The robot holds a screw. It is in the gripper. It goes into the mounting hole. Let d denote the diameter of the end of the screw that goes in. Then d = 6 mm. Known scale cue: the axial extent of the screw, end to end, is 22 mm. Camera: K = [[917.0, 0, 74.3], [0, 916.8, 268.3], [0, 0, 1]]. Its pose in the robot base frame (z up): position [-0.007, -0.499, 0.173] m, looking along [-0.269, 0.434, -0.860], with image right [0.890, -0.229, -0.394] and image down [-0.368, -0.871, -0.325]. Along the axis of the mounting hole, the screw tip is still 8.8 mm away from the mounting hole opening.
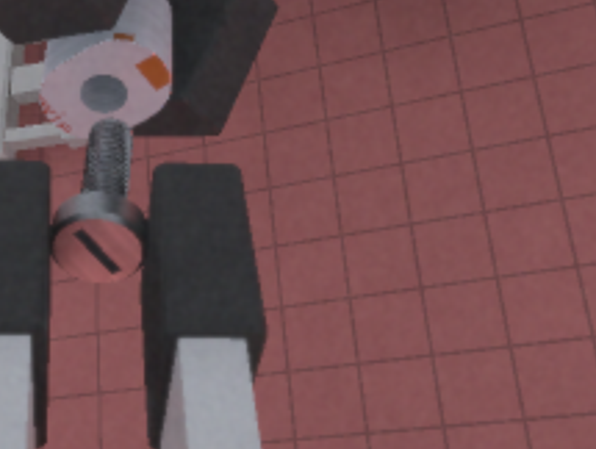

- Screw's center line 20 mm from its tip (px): [98, 239]
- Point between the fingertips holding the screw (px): [98, 231]
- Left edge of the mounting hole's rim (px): [79, 92]
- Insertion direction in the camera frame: [0.07, -0.75, 0.66]
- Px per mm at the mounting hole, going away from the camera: 5.8
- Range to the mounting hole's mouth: 12.9 cm
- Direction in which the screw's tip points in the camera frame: [0.10, -0.71, 0.70]
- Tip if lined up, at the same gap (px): [100, 135]
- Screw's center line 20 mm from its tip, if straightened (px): [103, 246]
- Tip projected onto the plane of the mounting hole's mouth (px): [114, 93]

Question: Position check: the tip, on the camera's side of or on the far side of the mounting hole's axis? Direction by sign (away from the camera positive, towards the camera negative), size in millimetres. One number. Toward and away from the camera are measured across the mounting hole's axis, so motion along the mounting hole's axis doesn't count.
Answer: 0

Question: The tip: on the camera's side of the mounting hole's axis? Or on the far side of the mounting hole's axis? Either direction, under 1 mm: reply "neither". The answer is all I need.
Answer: neither

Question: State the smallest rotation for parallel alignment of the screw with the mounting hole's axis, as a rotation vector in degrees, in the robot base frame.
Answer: [4, -1, 0]

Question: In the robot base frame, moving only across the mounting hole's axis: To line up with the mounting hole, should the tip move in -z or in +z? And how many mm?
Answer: 0 mm

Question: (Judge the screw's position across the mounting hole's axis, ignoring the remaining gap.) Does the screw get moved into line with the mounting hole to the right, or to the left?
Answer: left

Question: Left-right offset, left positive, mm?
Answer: -1 mm

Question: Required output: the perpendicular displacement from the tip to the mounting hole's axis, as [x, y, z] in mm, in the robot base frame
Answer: [-1.4, 0.4, 0.4]

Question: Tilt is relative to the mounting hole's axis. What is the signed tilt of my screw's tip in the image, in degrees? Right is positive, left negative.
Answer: 2°

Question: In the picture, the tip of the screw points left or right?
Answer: right

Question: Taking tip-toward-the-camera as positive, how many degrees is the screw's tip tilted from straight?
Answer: -3 degrees

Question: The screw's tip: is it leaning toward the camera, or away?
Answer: away

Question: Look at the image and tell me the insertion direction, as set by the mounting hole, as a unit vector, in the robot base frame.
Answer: [0.16, 0.92, -0.35]
